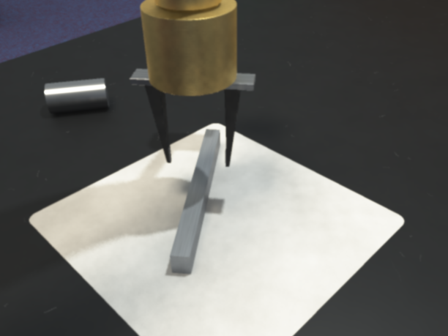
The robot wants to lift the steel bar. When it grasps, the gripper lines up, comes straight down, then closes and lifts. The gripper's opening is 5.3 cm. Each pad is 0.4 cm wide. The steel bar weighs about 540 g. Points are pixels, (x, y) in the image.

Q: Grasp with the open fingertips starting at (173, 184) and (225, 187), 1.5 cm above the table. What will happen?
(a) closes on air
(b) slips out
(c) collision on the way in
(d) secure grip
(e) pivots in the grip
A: d
